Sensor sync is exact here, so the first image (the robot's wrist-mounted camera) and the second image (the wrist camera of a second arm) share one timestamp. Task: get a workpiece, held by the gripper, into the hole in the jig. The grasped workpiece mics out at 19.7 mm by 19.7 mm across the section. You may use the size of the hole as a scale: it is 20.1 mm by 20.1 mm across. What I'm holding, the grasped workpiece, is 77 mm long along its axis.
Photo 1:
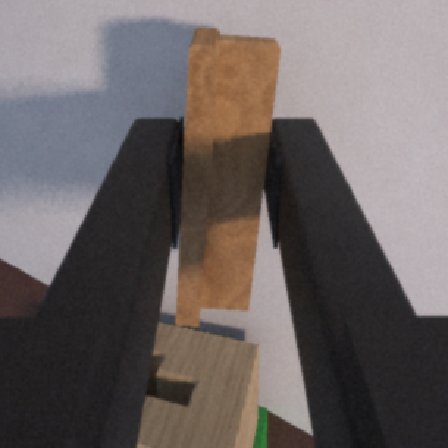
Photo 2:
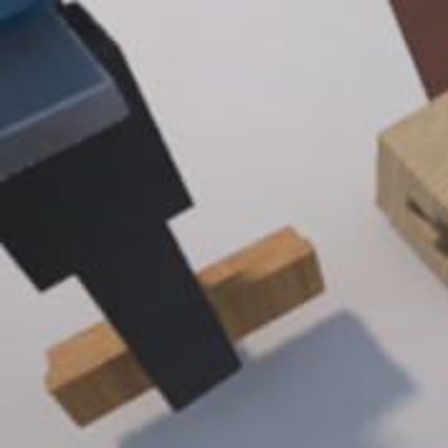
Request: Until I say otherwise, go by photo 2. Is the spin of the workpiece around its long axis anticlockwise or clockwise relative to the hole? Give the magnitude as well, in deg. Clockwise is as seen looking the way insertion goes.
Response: anticlockwise, 15°

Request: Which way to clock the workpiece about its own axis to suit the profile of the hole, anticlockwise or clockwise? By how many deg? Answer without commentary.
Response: clockwise, 15°

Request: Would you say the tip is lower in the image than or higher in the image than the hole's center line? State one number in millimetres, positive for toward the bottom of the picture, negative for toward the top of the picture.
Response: -13.8

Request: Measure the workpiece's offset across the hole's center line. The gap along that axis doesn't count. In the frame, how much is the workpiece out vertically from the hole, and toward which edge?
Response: 13.8 mm, toward the top edge

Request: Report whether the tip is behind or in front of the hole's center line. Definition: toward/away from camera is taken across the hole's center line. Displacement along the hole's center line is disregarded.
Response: behind

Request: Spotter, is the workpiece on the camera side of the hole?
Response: No

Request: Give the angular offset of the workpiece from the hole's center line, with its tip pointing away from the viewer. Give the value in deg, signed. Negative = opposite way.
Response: -1

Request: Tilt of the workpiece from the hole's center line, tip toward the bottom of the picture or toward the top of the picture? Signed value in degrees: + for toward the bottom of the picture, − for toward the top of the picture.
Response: 5

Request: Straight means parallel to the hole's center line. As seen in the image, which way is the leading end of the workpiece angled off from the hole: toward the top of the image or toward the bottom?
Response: bottom

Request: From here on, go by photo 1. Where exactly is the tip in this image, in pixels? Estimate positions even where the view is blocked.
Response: (213, 301)

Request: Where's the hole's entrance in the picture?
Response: (161, 384)

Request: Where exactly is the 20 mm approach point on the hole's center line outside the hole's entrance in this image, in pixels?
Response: (158, 335)

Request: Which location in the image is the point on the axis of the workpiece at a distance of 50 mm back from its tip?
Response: (226, 144)

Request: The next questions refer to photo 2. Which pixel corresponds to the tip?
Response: (307, 250)

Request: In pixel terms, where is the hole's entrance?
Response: (428, 225)

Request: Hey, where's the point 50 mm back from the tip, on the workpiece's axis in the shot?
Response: (151, 333)

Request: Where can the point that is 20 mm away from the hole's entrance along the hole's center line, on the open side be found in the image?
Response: (376, 260)

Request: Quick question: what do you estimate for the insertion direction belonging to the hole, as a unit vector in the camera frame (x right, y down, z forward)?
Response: [0.80, -0.49, 0.35]

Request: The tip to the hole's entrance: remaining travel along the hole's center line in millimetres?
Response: 33.9 mm

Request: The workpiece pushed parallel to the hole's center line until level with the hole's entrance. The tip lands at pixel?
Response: (394, 194)

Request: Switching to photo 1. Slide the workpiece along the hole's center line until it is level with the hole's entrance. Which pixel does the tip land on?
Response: (214, 388)
